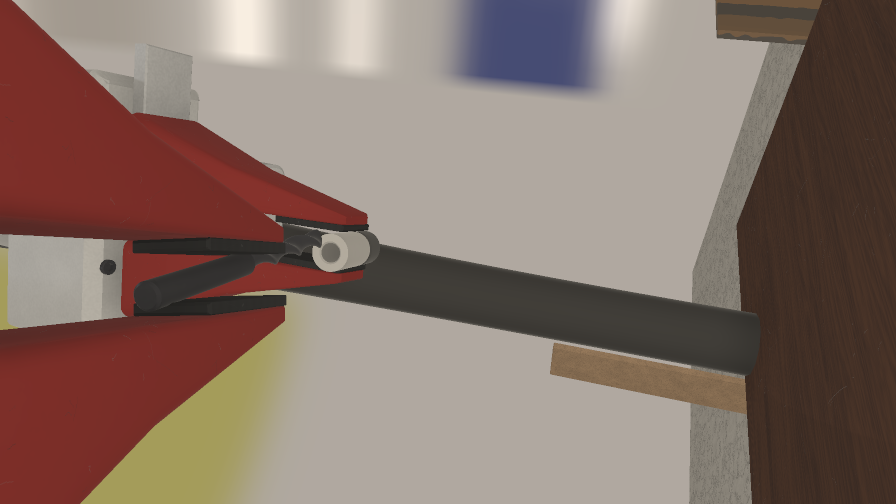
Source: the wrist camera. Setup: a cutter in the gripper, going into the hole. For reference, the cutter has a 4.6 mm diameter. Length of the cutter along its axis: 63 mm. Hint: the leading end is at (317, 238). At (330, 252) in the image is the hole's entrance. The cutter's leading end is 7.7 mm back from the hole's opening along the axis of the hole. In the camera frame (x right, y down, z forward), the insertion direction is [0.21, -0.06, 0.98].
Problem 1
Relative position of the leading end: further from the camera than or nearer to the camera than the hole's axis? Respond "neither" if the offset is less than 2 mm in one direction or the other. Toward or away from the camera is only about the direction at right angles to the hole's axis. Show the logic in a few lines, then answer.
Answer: Leading end at (317, 238), hole at (330, 252)
Gap along the axis ≈ 7.7 mm
Pushed straight in, it lands at (330, 237)
Its miss has a component of 2.3 px nearer to the camera
Scale that way ≈ 3.7 px/mm
Offset = 2.3 / 3.7 = 0.6 mm
Final answer: neither
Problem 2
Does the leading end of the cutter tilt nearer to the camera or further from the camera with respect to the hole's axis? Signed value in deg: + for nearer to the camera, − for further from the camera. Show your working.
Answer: If it were straight, the cutter would be seen about 24° from end-on
It's seen about 24° from end-on
Its back end leans 24 - 24 = 0°
Final answer: 0
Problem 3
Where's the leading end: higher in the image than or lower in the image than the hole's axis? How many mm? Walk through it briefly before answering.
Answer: Leading end at (317, 238), hole at (330, 252)
Gap along the axis ≈ 7.7 mm
Pushed straight in, it lands at (330, 237)
Its miss has a component of 15.4 px toward the top of the picture
Scale that way ≈ 3.95 px/mm
Offset = 15.4 / 3.95 = 3.9 mm
Final answer: 3.9 mm higher
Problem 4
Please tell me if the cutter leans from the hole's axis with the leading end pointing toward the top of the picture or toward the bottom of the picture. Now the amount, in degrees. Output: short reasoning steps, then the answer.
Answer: Leading end at (317, 238)
50 mm back along its center line: (197, 279)
If it were straight, that would be at (192, 250)
The difference has a component of 29.0 px toward the bottom of the picture
At about 6.12 px/mm, that's 29.0 / 6.12 = 4.7 mm
Its back end leans asin(4.7 / 50) = 5° that way, so its leading end points toward the top of the picture
Final answer: 5 degrees up
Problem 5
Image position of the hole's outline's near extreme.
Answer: (339, 251)
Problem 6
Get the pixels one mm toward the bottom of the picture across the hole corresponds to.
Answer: 3.9
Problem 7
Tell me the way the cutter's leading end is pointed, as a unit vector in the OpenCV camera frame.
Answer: [0.19, -0.15, 0.97]
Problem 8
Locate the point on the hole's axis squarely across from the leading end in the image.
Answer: (317, 254)
